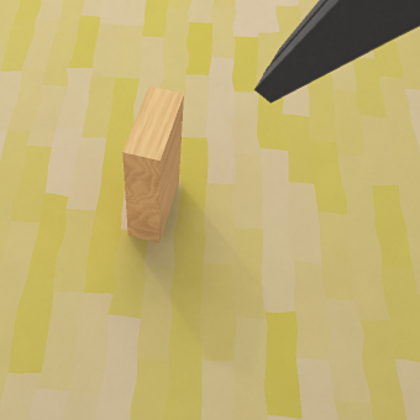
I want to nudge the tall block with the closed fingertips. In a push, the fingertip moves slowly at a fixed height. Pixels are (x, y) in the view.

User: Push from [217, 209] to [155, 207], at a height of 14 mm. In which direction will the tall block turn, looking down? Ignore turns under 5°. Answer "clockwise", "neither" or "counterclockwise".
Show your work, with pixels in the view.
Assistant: In the view, it goes mostly left.
The center of mass is at [154, 168]. Projected to the push's height, it's at [154, 191].
The push's line passes below the center of mass.
Pushing left, below the center of mass, turns it clockwise.
Answer: clockwise
